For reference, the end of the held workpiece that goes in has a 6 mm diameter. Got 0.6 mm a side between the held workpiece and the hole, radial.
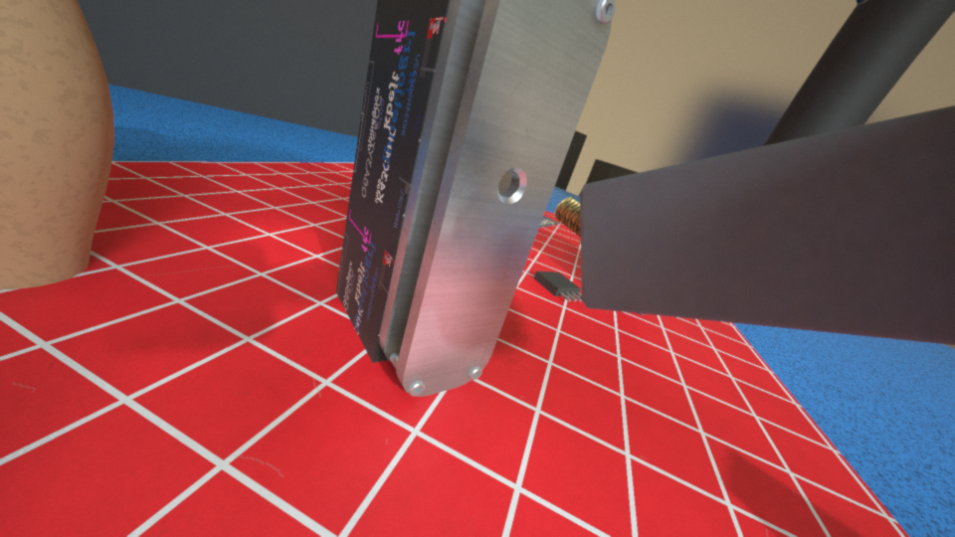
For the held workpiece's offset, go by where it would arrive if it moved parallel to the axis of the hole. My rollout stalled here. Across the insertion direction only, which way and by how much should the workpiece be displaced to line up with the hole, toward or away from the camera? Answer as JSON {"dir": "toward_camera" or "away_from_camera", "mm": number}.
{"dir": "toward_camera", "mm": 2}
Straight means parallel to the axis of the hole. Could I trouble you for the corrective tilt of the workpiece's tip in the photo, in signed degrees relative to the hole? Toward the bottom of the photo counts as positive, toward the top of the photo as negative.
+9°
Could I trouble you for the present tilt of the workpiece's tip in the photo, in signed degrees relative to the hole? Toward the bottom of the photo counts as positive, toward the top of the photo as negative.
-9°
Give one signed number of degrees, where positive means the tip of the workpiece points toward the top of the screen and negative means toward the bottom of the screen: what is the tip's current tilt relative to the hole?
9
